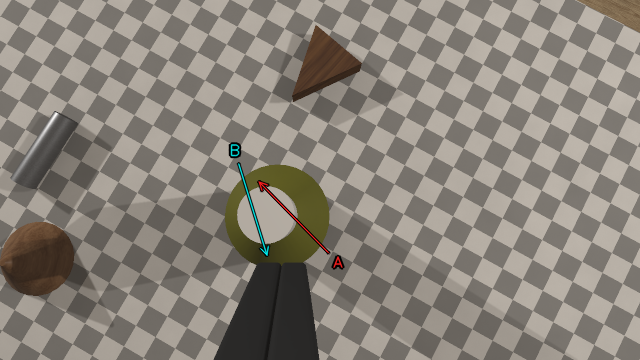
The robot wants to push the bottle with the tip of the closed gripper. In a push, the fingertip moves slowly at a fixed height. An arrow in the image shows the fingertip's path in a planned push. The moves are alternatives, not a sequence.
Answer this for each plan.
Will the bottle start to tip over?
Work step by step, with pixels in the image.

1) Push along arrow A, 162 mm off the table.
Center of mass: [284, 217]
Path: [328, 252] to [259, 182]
The push is 162 mm up, and the edge of the base is 33 mm past the center of mass.
Tipping takes table friction over about 0.2, and most tables have more.
Answer: Yes

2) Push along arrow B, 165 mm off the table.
Center of mass: [284, 217]
Path: [238, 163] to [266, 254]
The push is 165 mm up, and the edge of the base is 33 mm past the center of mass.
Tipping takes table friction over about 0.2, and most tables have more.
Answer: Yes
